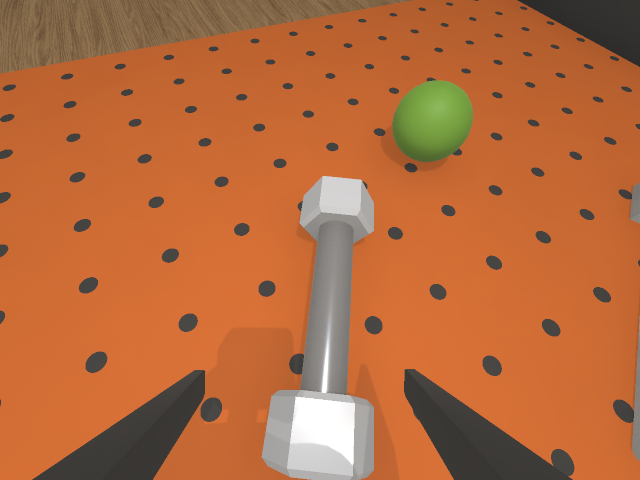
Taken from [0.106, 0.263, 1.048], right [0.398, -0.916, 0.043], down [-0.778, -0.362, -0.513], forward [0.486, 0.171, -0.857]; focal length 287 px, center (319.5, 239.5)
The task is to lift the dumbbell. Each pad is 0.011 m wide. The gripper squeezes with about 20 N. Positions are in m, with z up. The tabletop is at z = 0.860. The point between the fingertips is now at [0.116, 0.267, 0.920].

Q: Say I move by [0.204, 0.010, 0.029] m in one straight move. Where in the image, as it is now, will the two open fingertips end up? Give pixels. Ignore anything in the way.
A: [361, 57] and [480, 62]

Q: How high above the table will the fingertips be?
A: 0.088 m

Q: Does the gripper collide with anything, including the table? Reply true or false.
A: false

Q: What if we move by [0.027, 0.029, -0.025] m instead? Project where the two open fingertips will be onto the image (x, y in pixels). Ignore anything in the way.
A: [203, 310] and [353, 310]

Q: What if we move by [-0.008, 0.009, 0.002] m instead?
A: [169, 393] and [378, 391]

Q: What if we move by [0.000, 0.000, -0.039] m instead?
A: [227, 389] and [382, 387]
